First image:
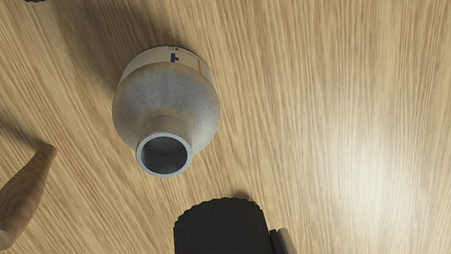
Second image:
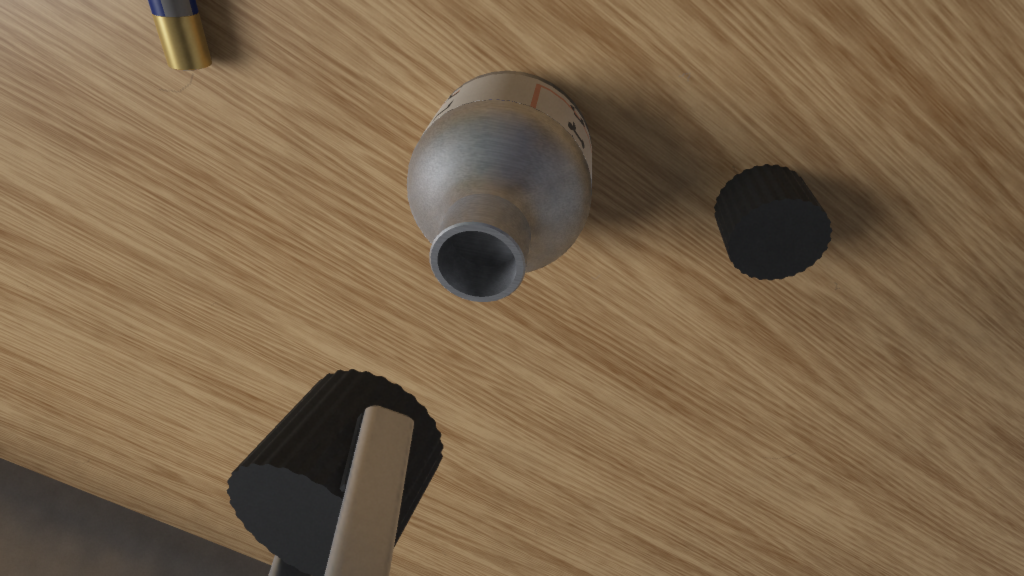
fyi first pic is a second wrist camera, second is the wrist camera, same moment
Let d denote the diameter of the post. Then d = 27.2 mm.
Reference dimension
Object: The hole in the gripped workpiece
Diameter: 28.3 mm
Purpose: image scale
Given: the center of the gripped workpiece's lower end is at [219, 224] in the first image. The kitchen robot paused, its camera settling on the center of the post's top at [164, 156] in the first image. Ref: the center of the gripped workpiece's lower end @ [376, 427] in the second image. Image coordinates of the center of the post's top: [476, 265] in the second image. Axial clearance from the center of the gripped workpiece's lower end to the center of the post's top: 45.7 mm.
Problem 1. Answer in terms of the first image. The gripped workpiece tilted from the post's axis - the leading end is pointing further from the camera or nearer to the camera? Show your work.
Leading end at [219, 224]
10 mm back along its center line: [223, 250]
If it were straight, that would be at [222, 246]
The difference has a component of 4.0 px further from the camera
At about 1.96 px/mm, that's 4.0 / 1.96 = 2.0 mm
Its back end leans asin(2.0 / 10) = 12° that way, so its leading end points nearer to the camera
Answer: nearer
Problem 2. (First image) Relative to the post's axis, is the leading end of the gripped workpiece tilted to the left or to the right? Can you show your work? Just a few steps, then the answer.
Leading end at [219, 224]
10 mm back along its center line: [223, 250]
If it were straight, that would be at [222, 246]
The difference has a component of 1.9 px to the right
At about 2.88 px/mm, that's 1.9 / 2.88 = 0.7 mm
Its back end leans asin(0.7 / 10) = 4° that way, so its leading end points to the left
Answer: left
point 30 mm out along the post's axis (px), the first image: [160, 199]
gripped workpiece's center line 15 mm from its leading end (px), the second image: [339, 478]
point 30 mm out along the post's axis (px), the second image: [454, 338]
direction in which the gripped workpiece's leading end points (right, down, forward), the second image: [0.31, -0.49, 0.82]
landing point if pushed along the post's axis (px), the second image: [425, 303]
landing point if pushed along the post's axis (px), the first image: [210, 153]
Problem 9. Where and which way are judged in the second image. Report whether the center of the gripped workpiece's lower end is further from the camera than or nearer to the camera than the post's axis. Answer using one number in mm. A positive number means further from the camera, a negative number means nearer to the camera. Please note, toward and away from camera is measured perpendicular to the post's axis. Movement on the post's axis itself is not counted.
+19.7
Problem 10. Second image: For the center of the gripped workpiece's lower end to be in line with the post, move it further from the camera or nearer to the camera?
nearer
